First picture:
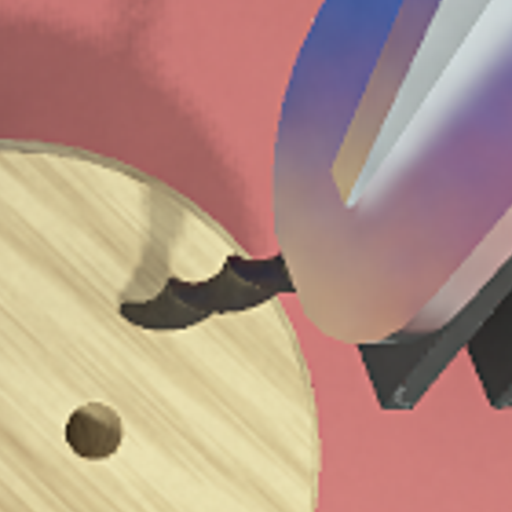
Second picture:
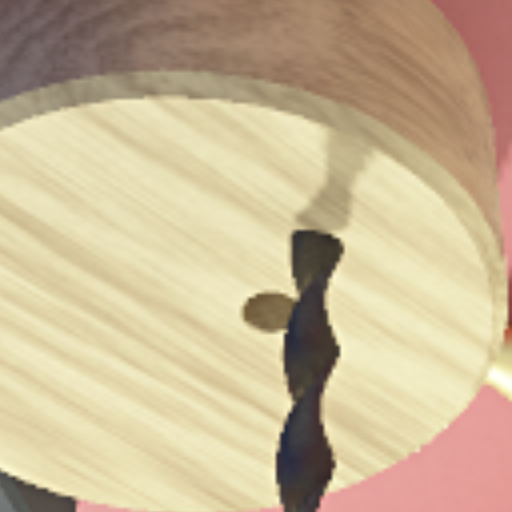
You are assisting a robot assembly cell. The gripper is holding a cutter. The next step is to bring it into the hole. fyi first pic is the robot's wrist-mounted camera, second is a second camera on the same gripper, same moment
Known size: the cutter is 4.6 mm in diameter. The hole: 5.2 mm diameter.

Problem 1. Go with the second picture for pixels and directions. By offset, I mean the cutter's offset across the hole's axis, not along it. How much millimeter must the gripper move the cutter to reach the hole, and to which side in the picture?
4 mm to the left
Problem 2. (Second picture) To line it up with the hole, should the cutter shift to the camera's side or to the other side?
the other side
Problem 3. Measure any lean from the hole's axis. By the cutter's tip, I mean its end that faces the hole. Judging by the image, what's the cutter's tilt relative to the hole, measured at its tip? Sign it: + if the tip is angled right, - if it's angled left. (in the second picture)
2°
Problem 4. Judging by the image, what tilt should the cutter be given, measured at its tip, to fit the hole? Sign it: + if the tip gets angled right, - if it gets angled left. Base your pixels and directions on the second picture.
-2°
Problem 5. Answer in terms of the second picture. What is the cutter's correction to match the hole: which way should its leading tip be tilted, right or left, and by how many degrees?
Left, 2 degrees
